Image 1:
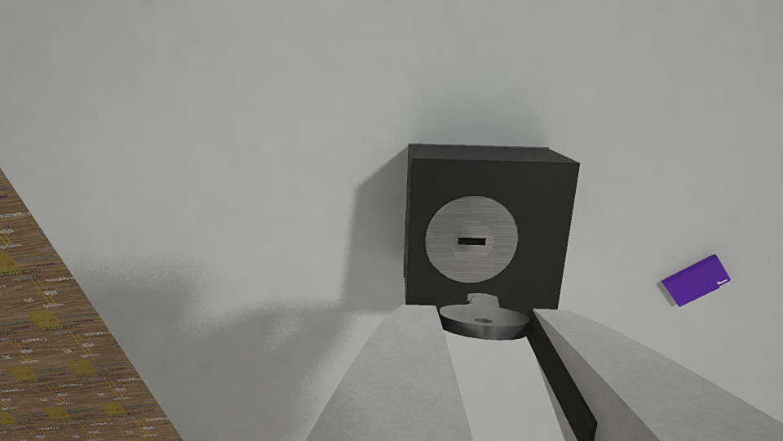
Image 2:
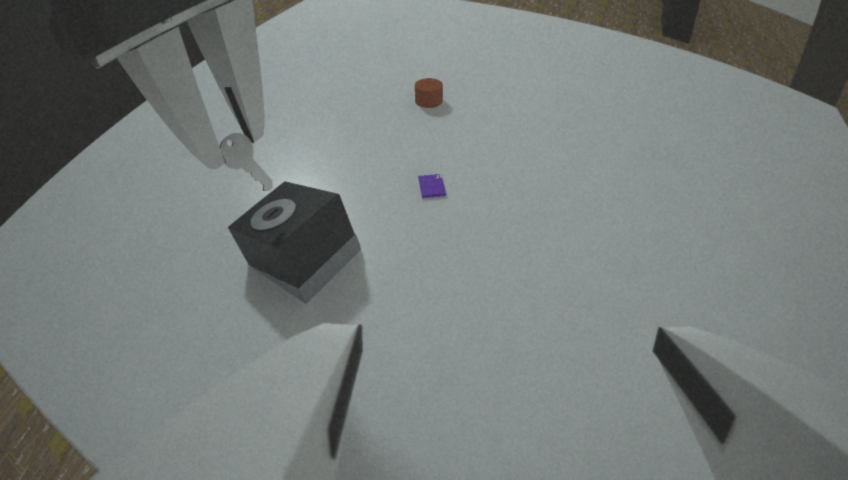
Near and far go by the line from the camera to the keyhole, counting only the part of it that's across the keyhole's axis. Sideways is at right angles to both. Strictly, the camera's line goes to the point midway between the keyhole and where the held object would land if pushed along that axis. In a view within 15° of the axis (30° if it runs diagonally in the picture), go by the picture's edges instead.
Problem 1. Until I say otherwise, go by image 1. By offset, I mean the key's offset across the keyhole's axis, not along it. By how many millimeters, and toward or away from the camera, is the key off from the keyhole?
9.4 mm away from the camera.

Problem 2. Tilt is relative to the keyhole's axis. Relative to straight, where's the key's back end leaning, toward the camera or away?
It's leaning toward the camera.

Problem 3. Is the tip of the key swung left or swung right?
It's swung right.

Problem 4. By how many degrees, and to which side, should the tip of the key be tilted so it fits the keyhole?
3° to the left

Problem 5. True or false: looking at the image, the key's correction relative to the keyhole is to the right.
True
